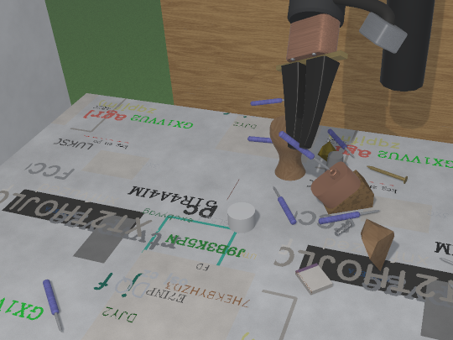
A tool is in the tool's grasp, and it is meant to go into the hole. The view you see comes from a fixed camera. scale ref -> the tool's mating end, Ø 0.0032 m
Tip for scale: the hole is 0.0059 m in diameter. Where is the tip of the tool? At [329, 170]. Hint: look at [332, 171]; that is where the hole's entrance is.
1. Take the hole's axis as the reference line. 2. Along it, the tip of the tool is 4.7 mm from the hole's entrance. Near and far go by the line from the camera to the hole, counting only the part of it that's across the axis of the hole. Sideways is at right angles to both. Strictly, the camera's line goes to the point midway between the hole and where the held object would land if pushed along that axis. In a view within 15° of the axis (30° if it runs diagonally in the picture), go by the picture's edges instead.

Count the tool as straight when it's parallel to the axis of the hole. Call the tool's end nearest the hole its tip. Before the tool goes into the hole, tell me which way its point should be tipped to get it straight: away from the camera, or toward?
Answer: Away
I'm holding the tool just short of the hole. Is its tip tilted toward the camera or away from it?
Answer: Toward the camera.
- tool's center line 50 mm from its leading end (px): [298, 146]
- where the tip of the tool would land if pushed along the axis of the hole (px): [332, 172]
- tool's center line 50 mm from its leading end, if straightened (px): [305, 145]
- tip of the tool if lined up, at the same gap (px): [330, 169]
